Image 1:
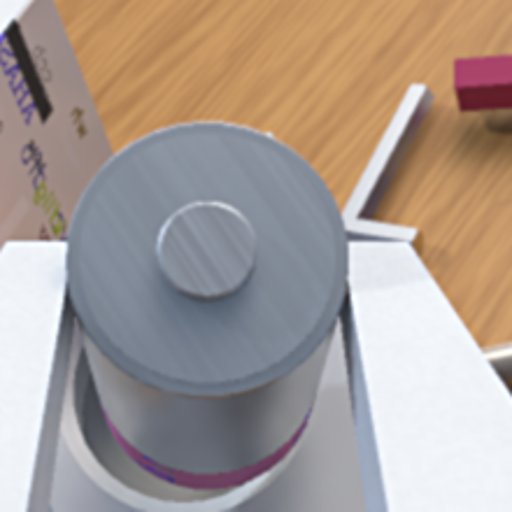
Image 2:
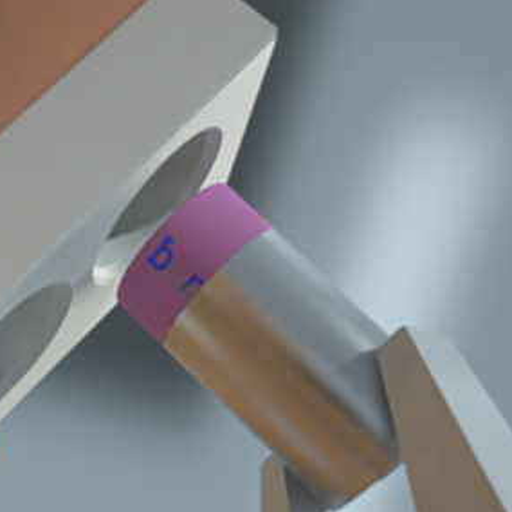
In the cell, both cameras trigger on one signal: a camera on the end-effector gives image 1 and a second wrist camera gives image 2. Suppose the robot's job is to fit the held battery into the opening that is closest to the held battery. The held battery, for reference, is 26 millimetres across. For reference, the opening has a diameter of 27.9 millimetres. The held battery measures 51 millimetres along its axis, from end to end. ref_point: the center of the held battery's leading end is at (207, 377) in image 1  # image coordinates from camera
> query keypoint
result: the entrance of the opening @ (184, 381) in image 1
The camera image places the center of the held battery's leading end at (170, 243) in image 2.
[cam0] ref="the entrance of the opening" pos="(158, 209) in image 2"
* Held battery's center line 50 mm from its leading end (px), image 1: (207, 253)
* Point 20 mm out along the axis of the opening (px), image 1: (177, 331)
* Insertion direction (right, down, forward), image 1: [0.02, 0.51, 0.86]
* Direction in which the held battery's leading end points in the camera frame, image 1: [0.00, 0.46, 0.89]
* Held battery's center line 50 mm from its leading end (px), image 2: (393, 456)
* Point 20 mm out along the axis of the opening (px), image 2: (249, 286)
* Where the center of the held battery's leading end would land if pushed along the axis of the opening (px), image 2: (147, 224)
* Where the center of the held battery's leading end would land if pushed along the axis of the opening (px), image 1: (208, 389)
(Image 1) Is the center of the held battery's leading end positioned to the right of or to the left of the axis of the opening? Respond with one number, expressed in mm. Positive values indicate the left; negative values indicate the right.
-2.8
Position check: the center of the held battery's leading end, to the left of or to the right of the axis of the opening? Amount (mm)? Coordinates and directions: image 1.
Right, 2.8 mm
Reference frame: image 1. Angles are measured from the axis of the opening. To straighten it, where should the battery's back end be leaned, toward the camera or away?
It should be leaned away from the camera.
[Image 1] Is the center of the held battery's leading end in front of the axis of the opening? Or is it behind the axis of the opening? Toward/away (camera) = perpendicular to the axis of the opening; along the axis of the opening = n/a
In front
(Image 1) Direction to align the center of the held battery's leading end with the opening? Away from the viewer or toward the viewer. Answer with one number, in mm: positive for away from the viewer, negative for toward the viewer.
1.3
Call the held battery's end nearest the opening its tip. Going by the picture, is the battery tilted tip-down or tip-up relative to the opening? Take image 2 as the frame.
tip-up
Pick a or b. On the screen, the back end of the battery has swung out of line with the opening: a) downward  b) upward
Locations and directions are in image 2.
a
